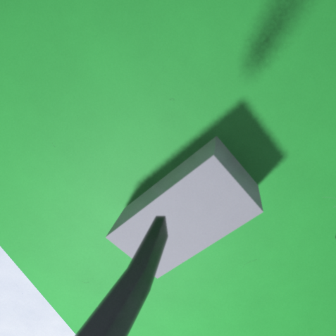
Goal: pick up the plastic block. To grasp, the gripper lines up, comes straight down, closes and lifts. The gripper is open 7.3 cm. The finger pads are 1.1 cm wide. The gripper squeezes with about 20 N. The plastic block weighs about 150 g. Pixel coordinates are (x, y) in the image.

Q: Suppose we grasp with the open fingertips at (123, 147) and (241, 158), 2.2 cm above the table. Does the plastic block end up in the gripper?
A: No.
